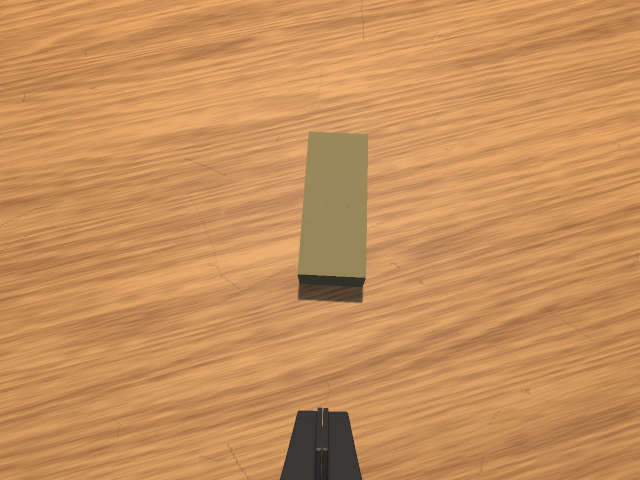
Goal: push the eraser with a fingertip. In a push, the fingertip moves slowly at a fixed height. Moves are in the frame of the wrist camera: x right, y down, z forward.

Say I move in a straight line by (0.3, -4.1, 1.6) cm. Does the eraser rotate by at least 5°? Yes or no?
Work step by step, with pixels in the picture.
The push goes from (322, 426) to (330, 271).
In the picture, it goes mostly up.
The center of mass is at (334, 206).
The push's line passes through the center of mass.
Pushing up, through the center of mass, slides it with almost no turn.
Answer: No
